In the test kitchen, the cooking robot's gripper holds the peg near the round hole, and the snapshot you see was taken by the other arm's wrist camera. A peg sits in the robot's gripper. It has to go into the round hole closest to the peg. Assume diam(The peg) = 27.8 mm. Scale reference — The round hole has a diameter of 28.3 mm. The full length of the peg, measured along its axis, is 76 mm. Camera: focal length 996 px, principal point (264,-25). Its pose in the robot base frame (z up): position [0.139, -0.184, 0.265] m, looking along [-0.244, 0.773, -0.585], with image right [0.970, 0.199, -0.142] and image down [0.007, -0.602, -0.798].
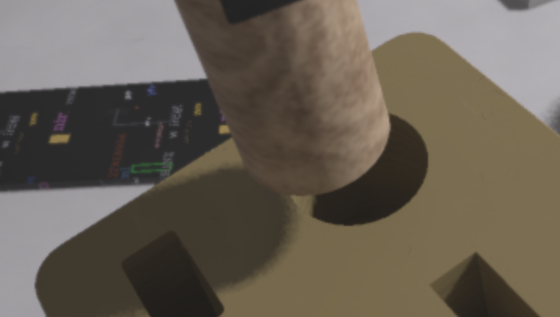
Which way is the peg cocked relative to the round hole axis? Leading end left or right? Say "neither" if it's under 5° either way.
neither
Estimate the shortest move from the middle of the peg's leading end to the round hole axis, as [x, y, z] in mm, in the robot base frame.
[3.8, 6.2, 0.8]
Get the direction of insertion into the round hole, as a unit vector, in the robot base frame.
[0.09, 0.08, -0.99]
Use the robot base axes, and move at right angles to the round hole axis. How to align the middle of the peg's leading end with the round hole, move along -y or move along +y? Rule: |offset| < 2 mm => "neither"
+y
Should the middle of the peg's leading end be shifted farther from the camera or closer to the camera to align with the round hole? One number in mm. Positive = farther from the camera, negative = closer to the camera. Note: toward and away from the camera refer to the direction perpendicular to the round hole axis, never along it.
+4.4
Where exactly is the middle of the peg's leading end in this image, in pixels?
(313,133)
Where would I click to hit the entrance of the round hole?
(356,164)
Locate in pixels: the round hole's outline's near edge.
(374,221)
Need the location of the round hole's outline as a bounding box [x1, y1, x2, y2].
[286, 110, 428, 225]
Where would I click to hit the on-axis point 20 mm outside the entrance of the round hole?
(335,96)
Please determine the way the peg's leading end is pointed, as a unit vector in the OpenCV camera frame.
[0.26, 0.75, 0.61]
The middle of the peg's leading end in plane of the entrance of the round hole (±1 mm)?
no
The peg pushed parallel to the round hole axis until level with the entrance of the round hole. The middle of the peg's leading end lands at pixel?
(332,190)
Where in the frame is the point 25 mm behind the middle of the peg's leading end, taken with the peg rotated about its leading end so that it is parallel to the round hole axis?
(282,35)
